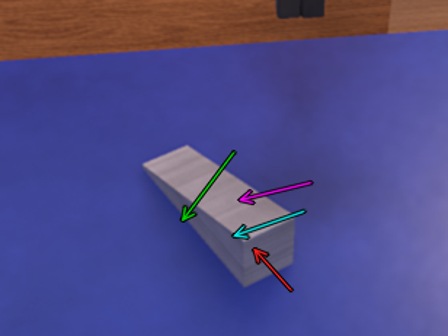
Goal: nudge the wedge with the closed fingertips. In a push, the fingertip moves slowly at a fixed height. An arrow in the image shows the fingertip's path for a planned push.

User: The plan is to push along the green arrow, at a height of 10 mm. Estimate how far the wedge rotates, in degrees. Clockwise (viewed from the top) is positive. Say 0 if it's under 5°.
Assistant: -54

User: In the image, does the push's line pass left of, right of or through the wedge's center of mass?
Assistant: Left of it

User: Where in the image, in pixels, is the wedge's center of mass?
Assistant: (227, 214)

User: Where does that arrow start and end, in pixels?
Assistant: From (234, 152) to (183, 219)
